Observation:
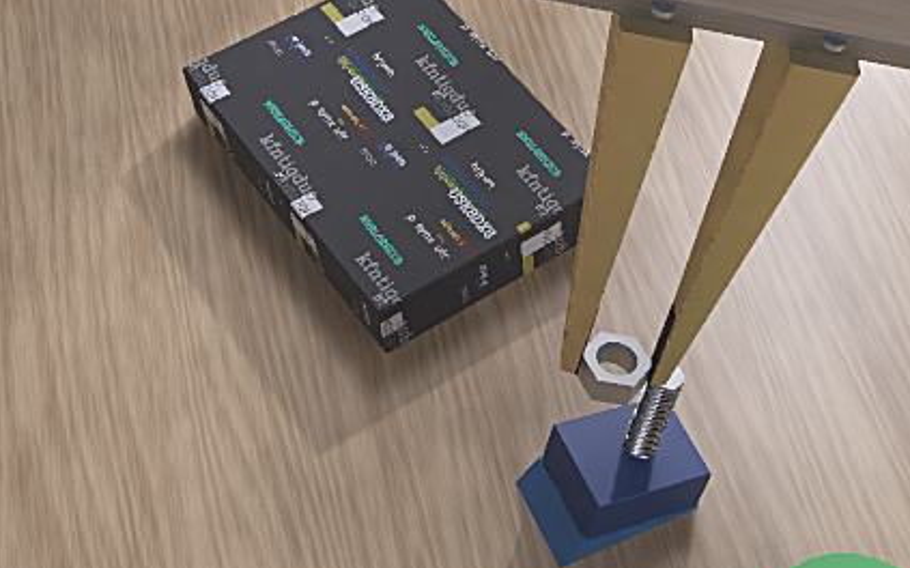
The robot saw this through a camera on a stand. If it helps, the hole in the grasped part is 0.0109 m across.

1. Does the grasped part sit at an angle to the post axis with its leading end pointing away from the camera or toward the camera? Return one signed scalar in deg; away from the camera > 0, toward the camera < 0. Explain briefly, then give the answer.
If it were straight, the grasped part would be seen about 41° from end-on
It's seen about 41° from end-on
Its back end leans 41 - 41 = 0°
Answer: 0
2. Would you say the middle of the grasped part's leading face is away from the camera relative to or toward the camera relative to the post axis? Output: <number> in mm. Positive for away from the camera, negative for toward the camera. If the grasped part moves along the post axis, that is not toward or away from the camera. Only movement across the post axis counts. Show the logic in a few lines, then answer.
Leading end at (609, 379), post at (667, 374)
Gap along the axis ≈ 9.9 mm
Pushed straight on, it lands at (601, 402)
Its miss has a component of 49.1 px toward the camera
Scale that way ≈ 2.86 px/mm
Offset = 49.1 / 2.86 = 17.2 mm
Answer: -17.2
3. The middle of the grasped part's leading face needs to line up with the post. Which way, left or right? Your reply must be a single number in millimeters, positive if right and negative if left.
13.8
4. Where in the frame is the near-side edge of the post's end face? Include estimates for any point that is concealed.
(663, 387)
